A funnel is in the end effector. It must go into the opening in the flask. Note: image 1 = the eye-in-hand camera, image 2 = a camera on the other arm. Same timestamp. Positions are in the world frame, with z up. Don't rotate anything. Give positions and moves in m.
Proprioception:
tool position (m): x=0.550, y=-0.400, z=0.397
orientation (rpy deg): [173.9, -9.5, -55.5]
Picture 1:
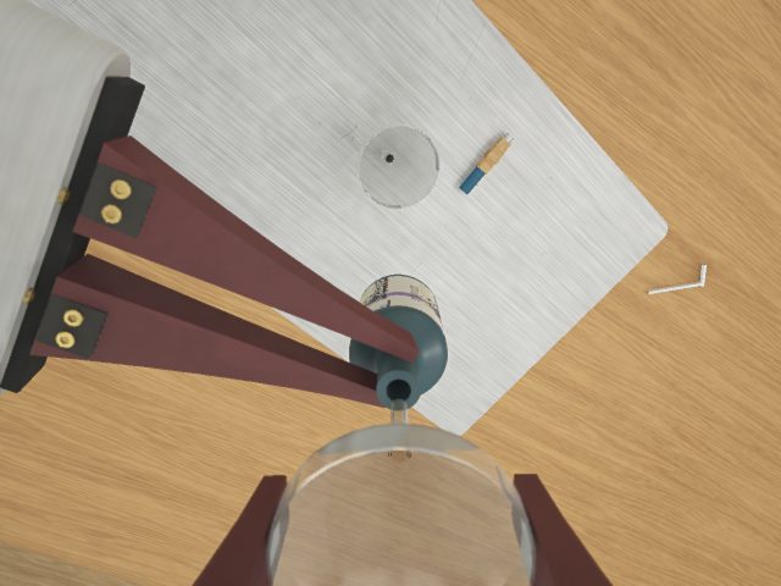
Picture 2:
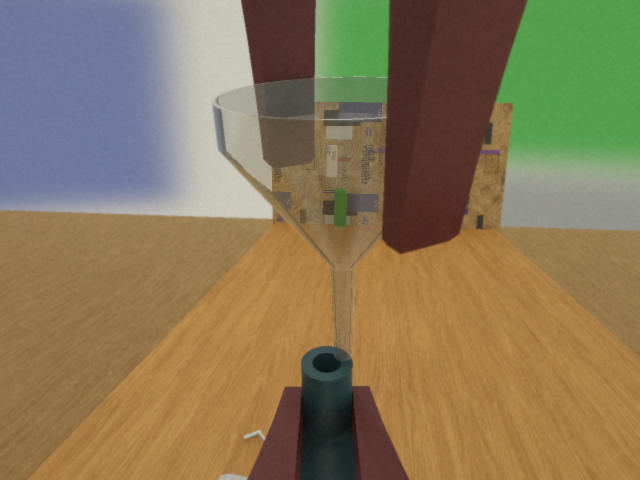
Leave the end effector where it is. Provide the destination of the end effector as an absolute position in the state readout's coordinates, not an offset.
x=0.550, y=-0.400, z=0.397
